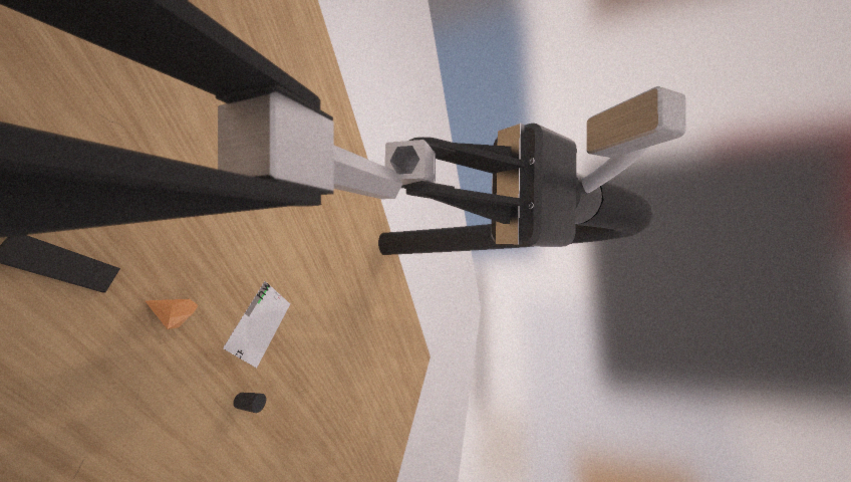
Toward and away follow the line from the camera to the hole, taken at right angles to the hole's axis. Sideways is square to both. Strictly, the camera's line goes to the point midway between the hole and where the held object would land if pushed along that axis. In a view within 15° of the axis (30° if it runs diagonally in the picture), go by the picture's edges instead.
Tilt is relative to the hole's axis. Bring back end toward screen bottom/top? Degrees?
Toward screen top, 5°
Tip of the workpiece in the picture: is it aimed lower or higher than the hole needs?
higher
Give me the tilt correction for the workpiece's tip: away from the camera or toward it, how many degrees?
Away from the camera, 6°
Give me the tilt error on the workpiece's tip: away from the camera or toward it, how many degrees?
Toward the camera, 6°
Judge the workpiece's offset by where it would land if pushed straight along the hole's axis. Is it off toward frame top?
No
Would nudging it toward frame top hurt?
No
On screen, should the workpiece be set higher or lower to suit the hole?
higher
